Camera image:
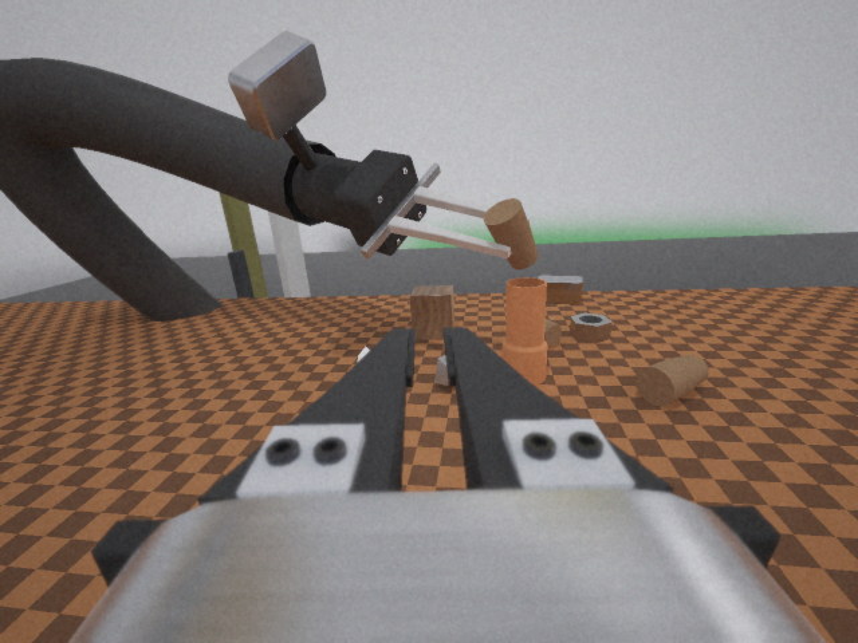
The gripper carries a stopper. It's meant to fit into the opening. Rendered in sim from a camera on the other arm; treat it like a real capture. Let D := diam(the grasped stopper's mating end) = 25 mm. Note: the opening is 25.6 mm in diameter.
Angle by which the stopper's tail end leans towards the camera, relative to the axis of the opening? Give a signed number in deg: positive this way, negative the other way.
28
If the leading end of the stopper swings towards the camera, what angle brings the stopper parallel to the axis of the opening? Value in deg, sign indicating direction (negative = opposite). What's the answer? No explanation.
28
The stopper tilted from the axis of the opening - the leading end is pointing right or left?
right
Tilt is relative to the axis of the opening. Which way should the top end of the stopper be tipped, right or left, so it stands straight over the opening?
It should be tipped right.
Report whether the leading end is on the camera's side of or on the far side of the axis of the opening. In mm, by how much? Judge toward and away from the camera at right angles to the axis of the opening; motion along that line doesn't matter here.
Can't tell exactly from this view: somewhere between 4.0 mm to the far side and 20.0 mm to the far side. I'd look again from closer, or from another side.
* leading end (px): (524, 259)
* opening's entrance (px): (526, 282)
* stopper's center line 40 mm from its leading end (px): (504, 216)
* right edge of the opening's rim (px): (544, 282)
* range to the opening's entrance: 29.0 cm
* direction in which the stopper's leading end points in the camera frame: [0.49, 0.63, 0.61]
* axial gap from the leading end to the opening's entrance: 15.2 mm
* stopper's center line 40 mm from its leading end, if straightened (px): (525, 202)
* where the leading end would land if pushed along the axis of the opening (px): (523, 279)
